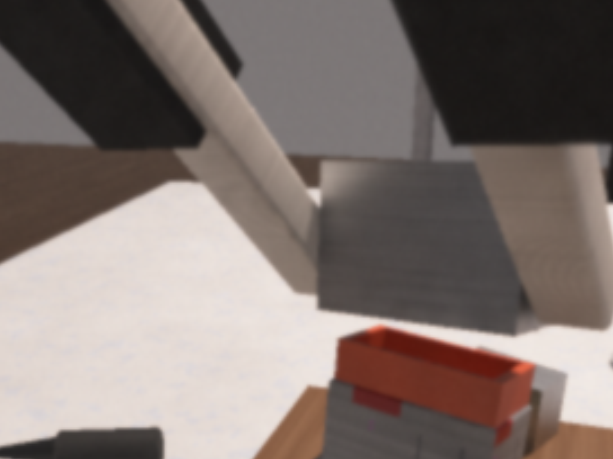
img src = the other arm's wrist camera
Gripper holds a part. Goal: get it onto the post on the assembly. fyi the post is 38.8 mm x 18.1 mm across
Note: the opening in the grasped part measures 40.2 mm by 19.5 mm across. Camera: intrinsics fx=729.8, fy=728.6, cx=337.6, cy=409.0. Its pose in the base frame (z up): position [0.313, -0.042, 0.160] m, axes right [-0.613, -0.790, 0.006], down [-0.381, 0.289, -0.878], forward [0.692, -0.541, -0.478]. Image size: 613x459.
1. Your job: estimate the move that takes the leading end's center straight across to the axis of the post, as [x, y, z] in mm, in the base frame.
[4.2, -6.2, -1.0]
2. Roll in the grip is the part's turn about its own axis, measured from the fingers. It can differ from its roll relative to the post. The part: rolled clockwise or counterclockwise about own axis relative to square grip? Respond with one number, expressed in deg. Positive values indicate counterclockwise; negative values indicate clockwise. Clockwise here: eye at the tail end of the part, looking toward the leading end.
0
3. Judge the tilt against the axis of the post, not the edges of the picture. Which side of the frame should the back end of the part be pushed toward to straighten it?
Right
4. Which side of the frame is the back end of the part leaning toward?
Left
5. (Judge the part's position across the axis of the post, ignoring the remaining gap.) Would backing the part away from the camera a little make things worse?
No
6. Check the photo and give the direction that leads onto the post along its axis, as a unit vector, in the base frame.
[-0.04, 0.14, -0.99]
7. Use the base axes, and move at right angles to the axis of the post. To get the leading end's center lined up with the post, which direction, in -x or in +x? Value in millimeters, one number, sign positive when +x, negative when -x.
+4.2
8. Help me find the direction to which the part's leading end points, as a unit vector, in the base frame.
[-0.16, 0.17, -0.97]
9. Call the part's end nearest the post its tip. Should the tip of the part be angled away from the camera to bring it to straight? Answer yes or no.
yes
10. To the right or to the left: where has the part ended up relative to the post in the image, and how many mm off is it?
To the left, 1.1 mm
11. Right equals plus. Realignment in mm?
1.1 mm
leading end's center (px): [434, 317]
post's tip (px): [435, 350]
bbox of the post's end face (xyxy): [337, 324, 536, 384]
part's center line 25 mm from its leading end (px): [444, 188]
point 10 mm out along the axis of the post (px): [441, 305]
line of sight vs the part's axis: 82°
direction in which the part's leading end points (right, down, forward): [-0.04, 0.96, 0.26]
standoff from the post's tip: 9.0 mm
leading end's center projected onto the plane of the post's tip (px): [428, 360]
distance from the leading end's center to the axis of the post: 7.6 mm
